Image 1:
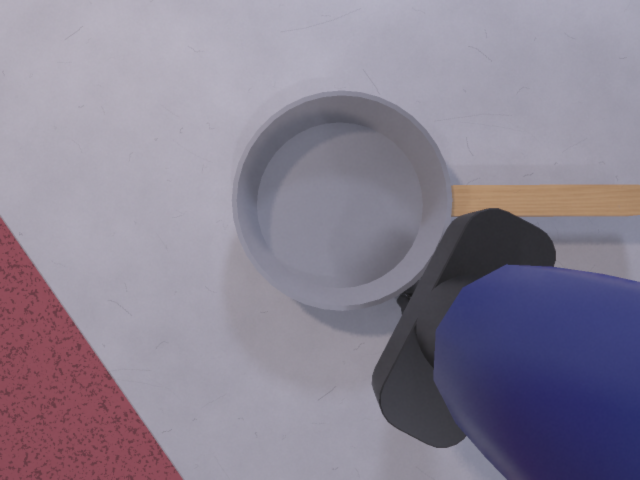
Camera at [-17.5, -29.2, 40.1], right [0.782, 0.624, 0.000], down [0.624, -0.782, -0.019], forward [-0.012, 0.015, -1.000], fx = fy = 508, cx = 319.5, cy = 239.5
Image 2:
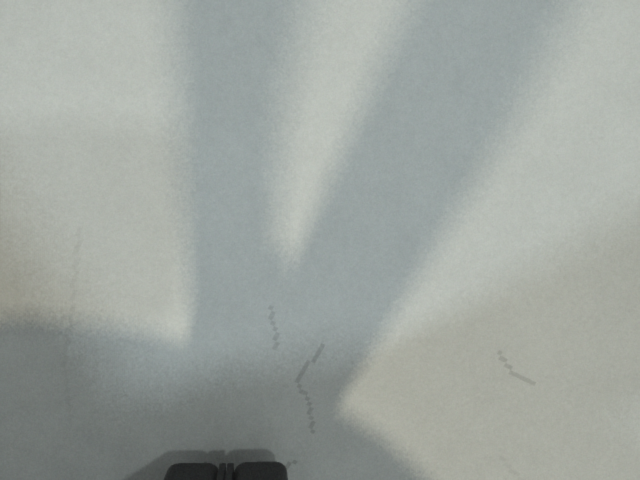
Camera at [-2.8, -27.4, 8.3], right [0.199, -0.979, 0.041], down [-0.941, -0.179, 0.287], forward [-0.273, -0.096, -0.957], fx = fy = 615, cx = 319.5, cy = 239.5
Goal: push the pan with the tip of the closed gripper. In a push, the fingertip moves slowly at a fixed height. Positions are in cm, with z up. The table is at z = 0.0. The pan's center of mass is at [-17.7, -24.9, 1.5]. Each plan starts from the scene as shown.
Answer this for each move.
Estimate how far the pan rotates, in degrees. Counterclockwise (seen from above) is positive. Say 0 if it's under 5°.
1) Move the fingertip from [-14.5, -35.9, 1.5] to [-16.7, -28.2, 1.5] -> 0
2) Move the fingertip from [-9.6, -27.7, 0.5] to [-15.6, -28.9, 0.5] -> -24
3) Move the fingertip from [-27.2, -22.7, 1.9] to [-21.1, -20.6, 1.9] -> -23
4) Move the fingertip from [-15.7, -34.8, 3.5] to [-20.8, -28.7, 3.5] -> -28
